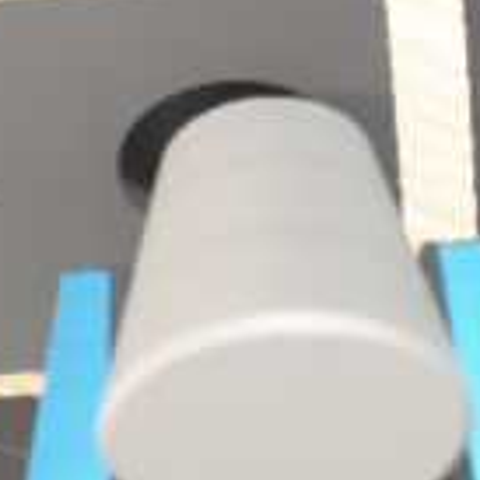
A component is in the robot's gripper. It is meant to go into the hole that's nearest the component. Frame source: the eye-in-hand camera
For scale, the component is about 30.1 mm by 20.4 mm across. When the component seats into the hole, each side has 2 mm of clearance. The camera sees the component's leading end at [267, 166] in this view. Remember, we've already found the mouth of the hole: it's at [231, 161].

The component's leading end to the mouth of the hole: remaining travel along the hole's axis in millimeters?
Hard to tell when looking along the axis: about 0 to 19 mm. A look from the side would settle it.
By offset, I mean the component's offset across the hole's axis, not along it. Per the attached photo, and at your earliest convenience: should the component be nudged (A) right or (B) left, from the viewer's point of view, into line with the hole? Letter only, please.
B
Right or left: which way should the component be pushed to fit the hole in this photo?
It should be pushed to the left.
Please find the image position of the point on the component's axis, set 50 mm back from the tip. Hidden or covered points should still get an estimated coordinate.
[277, 301]
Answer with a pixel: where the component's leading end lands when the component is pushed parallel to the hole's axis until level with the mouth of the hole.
[266, 152]
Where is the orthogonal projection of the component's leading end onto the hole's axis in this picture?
[230, 176]
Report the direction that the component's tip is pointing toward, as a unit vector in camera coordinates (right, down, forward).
[0.01, -0.21, 0.98]
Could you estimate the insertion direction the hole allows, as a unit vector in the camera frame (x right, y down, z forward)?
[0.01, -0.20, 0.98]
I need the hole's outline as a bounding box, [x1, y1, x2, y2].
[117, 80, 345, 240]
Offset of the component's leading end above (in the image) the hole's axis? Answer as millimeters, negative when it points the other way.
1.4
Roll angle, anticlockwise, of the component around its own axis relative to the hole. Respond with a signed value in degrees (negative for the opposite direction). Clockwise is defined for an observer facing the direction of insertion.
-1.3
